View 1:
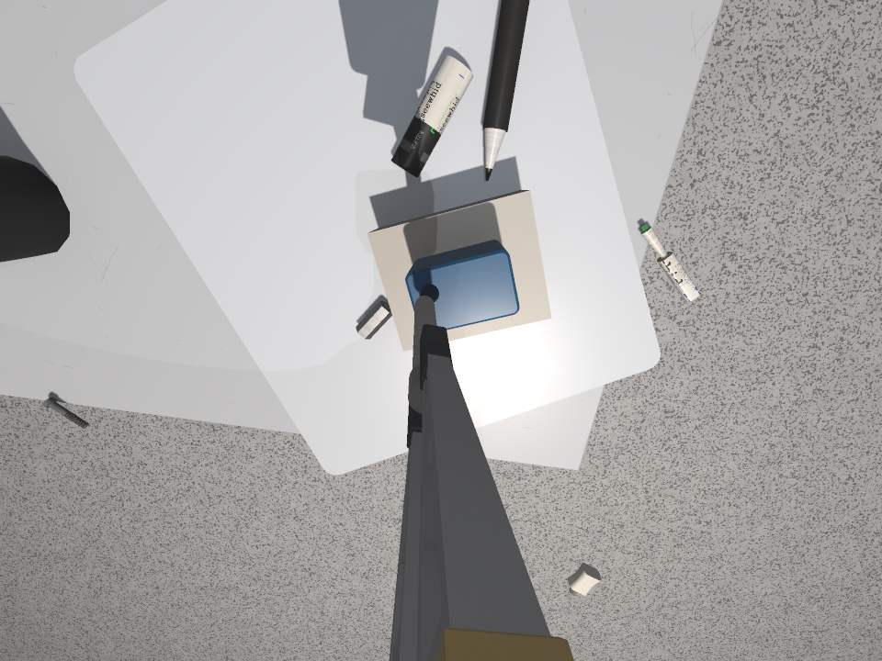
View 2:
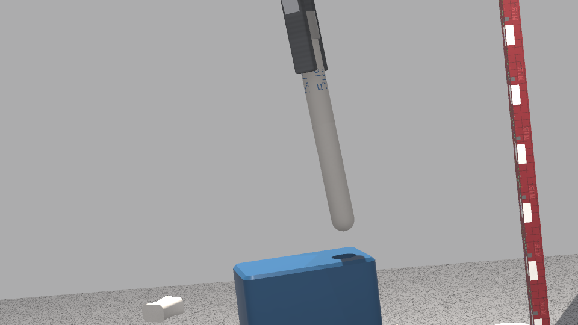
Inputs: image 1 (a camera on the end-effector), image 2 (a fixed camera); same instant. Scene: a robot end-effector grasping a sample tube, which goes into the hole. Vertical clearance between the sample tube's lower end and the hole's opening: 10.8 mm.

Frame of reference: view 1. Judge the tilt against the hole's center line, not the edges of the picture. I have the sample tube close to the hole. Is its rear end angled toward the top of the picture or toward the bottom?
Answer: Bottom
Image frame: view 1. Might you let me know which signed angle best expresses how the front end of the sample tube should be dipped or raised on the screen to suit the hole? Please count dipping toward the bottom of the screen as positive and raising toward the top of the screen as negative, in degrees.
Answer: +2°
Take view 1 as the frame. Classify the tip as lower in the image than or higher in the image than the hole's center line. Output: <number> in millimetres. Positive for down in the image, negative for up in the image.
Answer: 2
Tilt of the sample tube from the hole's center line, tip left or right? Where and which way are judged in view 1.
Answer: left
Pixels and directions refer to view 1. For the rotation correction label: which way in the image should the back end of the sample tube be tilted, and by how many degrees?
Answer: Left, 5°
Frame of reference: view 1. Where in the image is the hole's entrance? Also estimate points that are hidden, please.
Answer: [429, 293]
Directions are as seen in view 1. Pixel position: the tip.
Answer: [424, 302]
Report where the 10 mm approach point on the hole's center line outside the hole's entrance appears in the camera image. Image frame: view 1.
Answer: [427, 298]
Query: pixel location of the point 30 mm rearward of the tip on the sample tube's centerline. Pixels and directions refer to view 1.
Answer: [425, 322]
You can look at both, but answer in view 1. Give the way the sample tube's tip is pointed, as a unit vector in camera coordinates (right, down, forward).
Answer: [-0.05, -0.38, 0.92]
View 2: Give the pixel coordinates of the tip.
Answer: [345, 230]
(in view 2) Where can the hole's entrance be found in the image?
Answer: [344, 256]
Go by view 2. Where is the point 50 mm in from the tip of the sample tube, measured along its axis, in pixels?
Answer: [322, 118]
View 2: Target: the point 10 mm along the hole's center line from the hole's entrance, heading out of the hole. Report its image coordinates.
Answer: [341, 233]
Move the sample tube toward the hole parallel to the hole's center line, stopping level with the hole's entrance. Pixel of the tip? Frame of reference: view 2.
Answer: [347, 254]
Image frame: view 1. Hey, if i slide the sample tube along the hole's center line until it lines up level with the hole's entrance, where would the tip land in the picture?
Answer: [426, 297]
